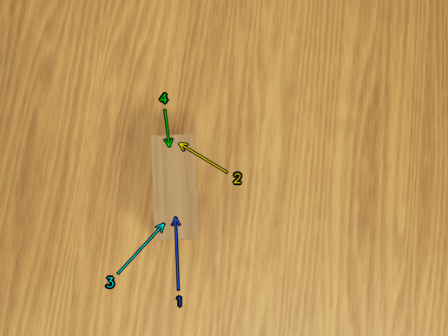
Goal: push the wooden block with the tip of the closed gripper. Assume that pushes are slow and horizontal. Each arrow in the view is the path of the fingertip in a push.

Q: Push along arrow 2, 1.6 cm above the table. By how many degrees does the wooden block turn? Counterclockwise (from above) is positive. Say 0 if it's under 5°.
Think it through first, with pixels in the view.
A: The push goes from (226, 172) to (179, 143).
In the view, it goes mostly left.
The center of mass is at (174, 189).
The push's line passes above the center of mass.
Pushing left, above the center of mass, turns it counterclockwise.
Answer: 25
